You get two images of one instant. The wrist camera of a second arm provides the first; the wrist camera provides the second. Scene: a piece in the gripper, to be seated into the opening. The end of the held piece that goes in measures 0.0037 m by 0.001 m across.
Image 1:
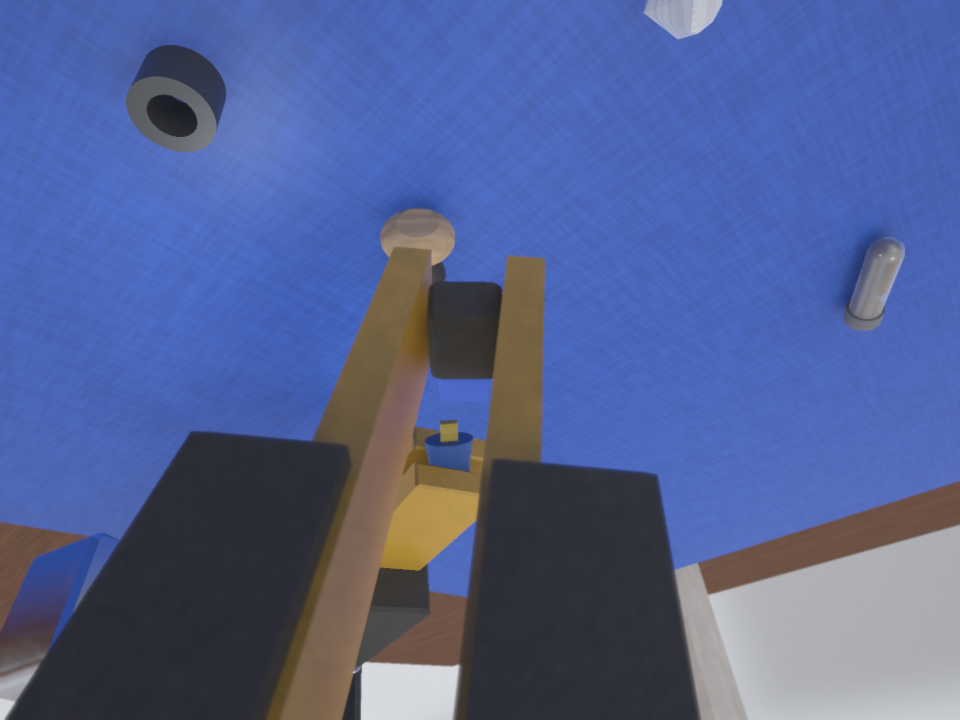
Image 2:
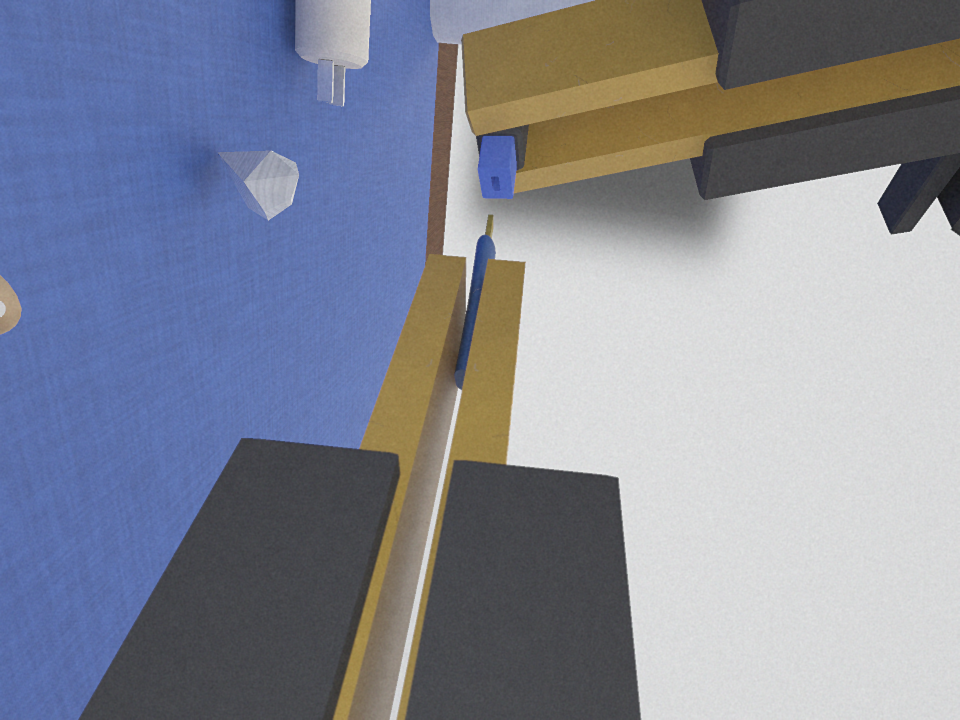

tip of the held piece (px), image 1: [448, 422]
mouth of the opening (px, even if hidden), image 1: [463, 387]
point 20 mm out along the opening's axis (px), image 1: [462, 442]
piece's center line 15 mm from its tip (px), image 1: [449, 457]
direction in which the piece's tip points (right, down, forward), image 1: [0.04, -0.62, -0.78]
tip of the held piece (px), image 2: [490, 220]
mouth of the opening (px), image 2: [495, 183]
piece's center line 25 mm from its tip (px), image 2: [471, 343]
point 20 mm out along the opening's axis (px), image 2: [483, 270]
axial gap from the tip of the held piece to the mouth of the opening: 11.0 mm
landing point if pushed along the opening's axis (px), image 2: [497, 173]
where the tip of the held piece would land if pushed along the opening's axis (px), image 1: [448, 390]
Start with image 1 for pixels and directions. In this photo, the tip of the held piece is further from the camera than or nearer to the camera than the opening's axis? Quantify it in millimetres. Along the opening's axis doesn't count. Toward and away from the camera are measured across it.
nearer, 0.6 mm
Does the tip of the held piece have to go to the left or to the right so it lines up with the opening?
right
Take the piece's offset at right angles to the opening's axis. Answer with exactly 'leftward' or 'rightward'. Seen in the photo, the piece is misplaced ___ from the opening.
leftward
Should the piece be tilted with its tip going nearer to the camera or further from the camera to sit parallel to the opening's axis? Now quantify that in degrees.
further, 1°
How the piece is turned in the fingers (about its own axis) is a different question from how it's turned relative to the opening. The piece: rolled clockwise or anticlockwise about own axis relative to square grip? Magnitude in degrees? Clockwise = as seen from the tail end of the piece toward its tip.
0°
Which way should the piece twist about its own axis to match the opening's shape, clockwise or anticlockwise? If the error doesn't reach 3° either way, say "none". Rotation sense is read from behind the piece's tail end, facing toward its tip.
anticlockwise
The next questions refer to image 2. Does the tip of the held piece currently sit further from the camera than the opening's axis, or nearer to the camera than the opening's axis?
nearer
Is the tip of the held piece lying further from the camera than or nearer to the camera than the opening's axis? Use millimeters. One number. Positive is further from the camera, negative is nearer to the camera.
-3.0
